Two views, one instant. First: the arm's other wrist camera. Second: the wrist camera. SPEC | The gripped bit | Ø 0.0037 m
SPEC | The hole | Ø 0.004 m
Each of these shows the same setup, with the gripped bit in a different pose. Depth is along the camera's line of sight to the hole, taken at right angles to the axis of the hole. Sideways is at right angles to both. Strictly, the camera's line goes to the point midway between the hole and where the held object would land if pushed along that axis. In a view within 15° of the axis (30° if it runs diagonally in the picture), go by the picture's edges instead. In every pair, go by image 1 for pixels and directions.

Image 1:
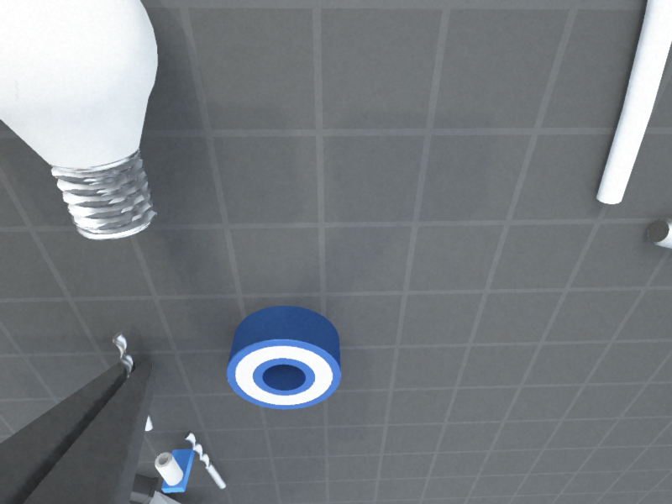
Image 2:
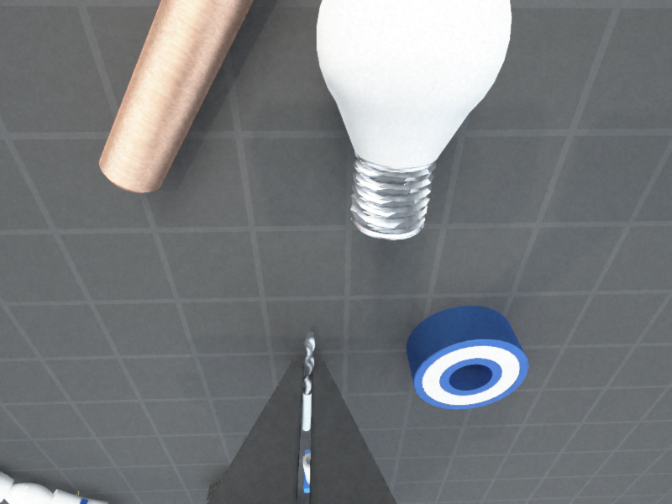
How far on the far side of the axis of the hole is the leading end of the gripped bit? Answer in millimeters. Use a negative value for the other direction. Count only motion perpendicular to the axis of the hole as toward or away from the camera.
1.8
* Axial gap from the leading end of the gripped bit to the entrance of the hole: 20.7 mm

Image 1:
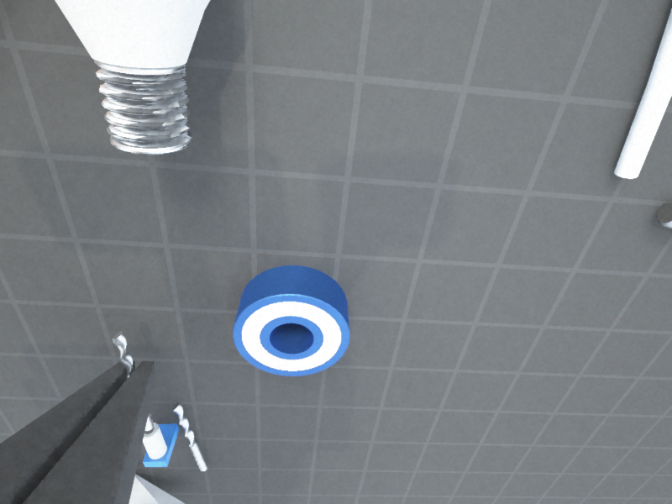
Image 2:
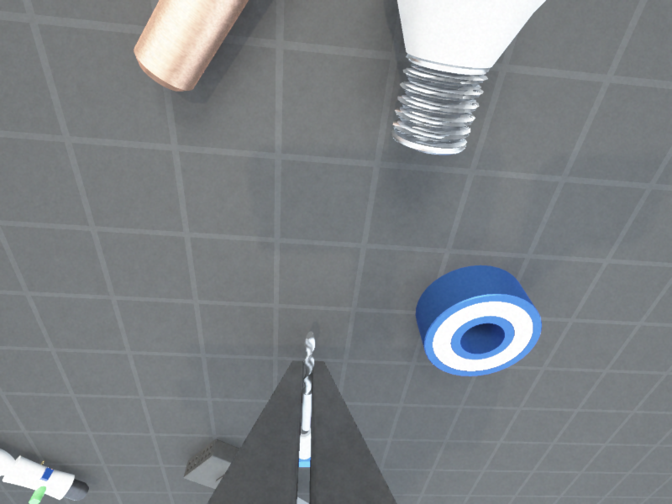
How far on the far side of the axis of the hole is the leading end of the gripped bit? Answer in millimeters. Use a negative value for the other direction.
-1.2
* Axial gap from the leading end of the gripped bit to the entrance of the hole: 3.0 mm
